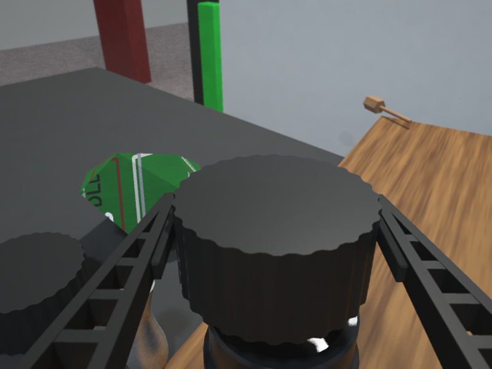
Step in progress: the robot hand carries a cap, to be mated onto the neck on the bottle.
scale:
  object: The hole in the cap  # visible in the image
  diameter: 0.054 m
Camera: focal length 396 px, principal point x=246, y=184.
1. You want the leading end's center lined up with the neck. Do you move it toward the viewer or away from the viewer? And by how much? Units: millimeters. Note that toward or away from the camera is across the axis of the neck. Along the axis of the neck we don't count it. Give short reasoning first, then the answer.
Leading end at x=272, y=270, neck at x=282, y=303
Gap along the axis ≈ 16.2 mm
Pushed straight on, it lands at x=271, y=305
Its miss has a component of 2.5 px toward the viewer
Scale that way ≈ 2.23 px/mm
Offset = 2.5 / 2.23 = 1.1 mm
Answer: Away, 1.1 mm
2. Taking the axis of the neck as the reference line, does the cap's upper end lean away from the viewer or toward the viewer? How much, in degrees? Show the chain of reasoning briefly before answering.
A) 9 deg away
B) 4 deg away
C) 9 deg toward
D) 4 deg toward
If it were straight, the cap would be seen about 47° from end-on
It's seen about 51° from end-on
Its upper end leans 51 - 47 = 4° away from the viewer, so its leading end points toward the viewer
Answer: B
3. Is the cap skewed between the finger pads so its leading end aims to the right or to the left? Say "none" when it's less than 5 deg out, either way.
none
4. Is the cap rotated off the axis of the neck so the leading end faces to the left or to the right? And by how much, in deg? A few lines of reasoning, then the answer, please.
Leading end at x=272, y=270
20 mm back along its center line: x=274, y=217
If it were straight, that would be at x=274, y=220
The difference has a component of 0.4 px to the left
At about 3.35 px/mm, that's 0.4 / 3.35 = 0.1 mm
Its upper end leans asin(0.1 / 20) = 0° that way
Answer: 0 deg
